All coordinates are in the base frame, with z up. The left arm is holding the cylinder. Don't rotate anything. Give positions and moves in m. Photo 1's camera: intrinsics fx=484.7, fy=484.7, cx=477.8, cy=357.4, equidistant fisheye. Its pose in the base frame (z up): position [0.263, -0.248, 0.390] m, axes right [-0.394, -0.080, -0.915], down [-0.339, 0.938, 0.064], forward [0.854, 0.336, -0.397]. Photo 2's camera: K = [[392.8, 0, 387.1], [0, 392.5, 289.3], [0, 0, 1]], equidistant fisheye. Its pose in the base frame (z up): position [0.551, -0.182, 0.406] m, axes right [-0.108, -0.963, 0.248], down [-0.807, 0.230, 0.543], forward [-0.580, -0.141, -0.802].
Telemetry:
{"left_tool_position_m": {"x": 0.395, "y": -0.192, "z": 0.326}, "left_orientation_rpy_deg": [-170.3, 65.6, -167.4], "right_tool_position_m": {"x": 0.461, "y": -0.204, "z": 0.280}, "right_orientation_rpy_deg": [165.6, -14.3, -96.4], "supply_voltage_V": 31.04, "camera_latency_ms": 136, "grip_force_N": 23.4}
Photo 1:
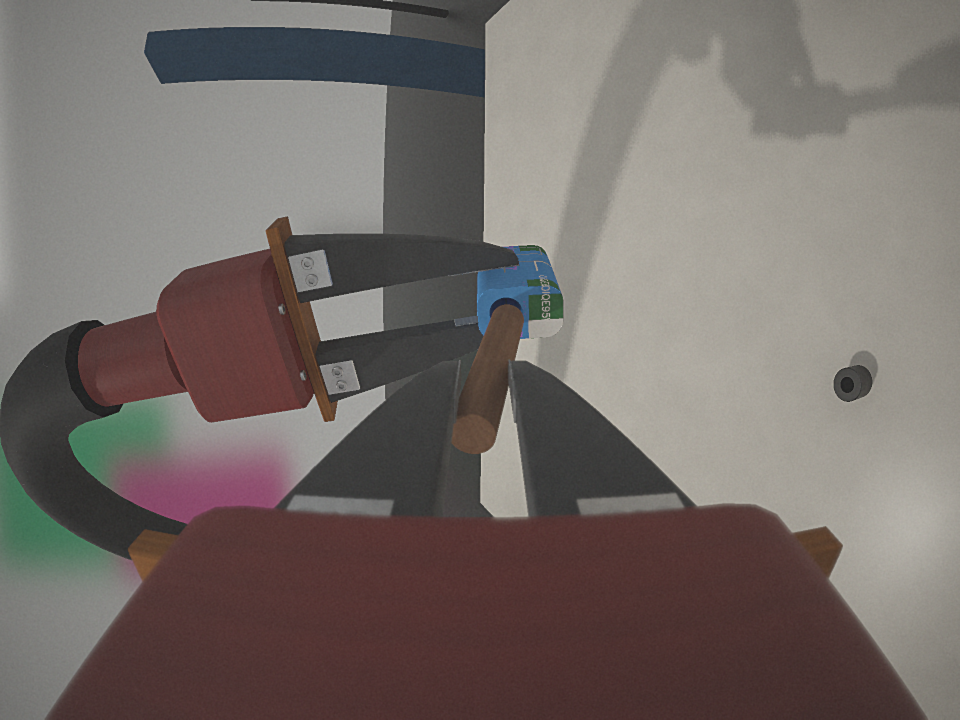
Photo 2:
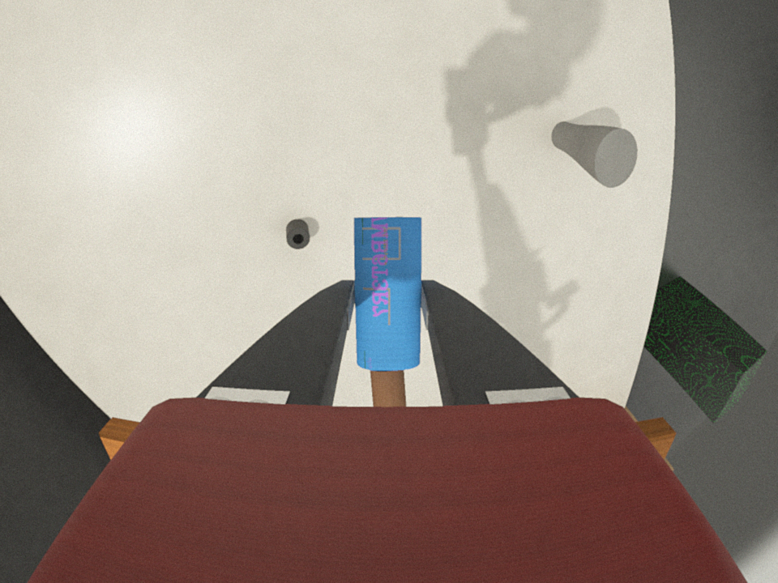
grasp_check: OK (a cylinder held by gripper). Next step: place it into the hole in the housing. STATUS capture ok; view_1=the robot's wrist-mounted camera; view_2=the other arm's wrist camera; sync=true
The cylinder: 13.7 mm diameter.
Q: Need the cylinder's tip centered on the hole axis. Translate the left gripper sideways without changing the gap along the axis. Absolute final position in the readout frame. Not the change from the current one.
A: {"x": 0.395, "y": -0.193, "z": 0.327}
